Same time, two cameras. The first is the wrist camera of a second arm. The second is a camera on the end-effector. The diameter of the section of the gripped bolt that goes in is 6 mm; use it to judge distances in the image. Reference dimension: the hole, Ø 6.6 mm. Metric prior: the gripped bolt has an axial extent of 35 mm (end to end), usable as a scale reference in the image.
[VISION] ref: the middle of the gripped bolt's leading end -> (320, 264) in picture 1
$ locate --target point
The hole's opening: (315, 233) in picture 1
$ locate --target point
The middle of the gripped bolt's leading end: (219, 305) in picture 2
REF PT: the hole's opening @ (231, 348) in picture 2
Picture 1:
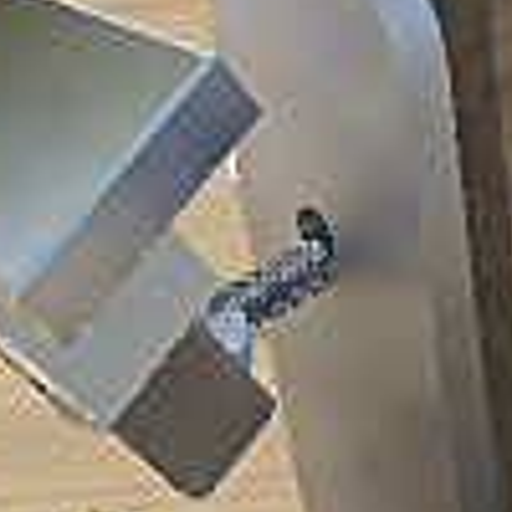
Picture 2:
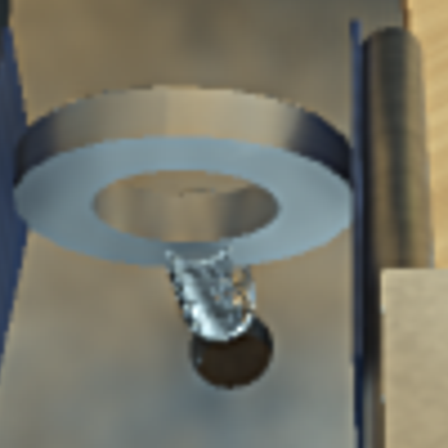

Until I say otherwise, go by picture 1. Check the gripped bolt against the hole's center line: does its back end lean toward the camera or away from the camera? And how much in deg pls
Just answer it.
0°
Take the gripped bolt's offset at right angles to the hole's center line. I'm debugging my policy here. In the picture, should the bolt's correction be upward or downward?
Upward
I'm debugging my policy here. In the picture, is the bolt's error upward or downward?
Downward
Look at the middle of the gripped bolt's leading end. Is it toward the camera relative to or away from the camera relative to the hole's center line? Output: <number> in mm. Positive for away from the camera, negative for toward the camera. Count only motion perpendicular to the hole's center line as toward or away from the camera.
1.1
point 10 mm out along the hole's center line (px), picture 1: (244, 270)
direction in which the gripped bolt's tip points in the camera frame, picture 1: [0.68, -0.47, 0.57]
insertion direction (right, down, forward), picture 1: [0.68, -0.47, 0.57]
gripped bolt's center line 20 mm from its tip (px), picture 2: (193, 206)
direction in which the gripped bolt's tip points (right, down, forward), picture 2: [-0.01, 0.40, 0.92]
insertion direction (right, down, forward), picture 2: [-0.01, 0.40, 0.92]
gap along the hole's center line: 0.6 mm
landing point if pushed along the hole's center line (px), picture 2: (219, 308)
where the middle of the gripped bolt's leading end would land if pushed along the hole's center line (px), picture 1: (324, 261)
